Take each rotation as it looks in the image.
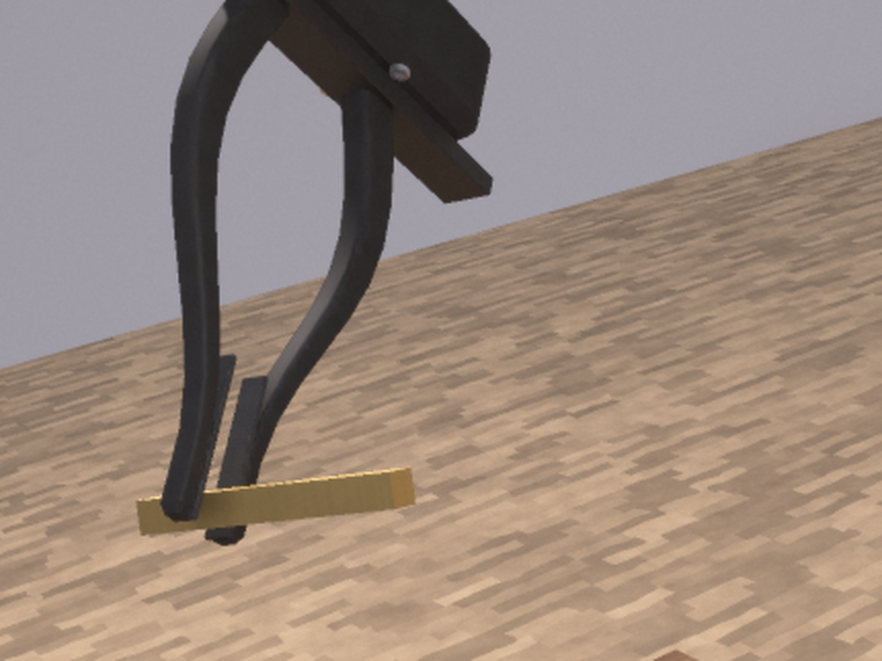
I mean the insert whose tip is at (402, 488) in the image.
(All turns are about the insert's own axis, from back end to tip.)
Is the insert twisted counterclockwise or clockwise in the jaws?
Counterclockwise

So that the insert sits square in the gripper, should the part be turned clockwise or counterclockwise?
Clockwise
